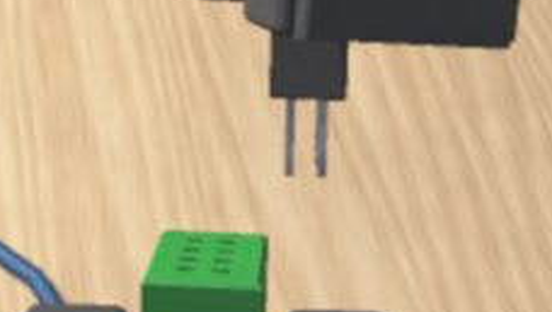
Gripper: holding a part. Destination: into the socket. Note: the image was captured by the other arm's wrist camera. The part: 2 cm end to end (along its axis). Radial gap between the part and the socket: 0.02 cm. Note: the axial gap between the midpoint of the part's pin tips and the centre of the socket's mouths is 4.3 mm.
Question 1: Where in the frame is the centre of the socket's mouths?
(208, 254)

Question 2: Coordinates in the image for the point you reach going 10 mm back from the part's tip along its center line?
(308, 45)

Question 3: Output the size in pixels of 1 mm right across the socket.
13.5

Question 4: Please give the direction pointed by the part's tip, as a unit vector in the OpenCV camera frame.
[-0.02, 1.00, 0.07]

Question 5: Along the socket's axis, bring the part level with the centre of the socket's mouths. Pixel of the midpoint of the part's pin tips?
(302, 219)

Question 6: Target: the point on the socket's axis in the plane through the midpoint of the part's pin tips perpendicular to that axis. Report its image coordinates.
(210, 197)

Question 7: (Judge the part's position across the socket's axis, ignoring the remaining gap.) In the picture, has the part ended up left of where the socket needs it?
No

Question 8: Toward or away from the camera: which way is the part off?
Away from the camera

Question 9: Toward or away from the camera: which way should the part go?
Toward the camera

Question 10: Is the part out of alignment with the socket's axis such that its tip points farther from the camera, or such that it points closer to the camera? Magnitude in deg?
Closer, 3°

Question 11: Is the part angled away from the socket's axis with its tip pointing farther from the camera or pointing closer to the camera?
Closer

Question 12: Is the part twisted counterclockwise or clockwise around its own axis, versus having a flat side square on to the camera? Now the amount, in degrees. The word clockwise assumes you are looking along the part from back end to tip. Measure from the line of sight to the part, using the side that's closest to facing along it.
Counterclockwise, 1°
